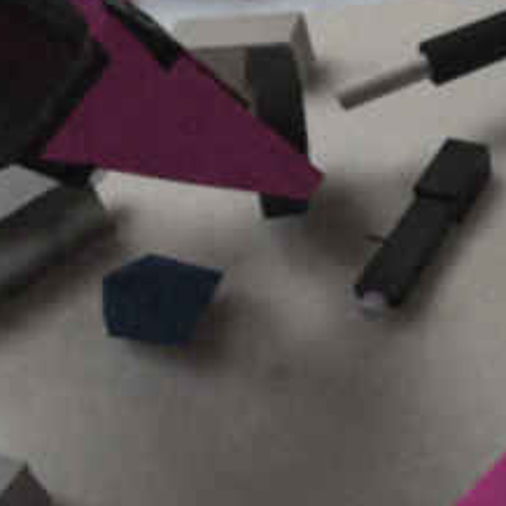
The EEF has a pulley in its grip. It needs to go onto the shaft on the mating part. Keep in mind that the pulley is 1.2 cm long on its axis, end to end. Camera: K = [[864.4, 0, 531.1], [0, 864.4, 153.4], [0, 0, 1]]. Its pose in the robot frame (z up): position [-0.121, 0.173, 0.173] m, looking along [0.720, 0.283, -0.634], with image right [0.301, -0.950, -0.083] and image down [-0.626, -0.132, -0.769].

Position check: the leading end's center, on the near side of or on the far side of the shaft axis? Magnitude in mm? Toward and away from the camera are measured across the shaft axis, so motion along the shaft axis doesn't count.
Unclear from this view: somewhere between 13 mm to the near side and 2 mm to the far side. A closer look or another angle would help.
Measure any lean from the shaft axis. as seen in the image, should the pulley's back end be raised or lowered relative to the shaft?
it should be lowered.
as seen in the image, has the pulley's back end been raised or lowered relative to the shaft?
it's been raised.
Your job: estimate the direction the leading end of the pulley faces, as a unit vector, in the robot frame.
[0.60, -0.77, -0.22]
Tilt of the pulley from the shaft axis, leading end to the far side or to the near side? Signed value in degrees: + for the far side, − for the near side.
-2
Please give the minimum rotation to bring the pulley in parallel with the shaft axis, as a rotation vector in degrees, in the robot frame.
[-8, -10, 11]
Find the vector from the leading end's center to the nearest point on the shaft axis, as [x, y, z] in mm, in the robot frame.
[3.1, 3.6, 1.3]
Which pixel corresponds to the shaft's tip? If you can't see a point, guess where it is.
(339, 99)
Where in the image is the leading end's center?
(297, 130)
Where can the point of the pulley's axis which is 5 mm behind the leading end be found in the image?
(279, 132)
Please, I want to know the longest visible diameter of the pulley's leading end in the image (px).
169
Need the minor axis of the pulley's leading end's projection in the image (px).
19
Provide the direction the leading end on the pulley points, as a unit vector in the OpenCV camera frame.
[0.93, -0.11, 0.36]
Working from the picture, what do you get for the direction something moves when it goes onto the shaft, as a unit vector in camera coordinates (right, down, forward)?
[0.85, -0.39, 0.36]
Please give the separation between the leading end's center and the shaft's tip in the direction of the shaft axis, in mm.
15
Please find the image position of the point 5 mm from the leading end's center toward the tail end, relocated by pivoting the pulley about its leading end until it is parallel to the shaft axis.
(280, 137)
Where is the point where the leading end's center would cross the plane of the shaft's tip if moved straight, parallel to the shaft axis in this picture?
(346, 111)
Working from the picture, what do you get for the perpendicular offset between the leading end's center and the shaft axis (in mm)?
5
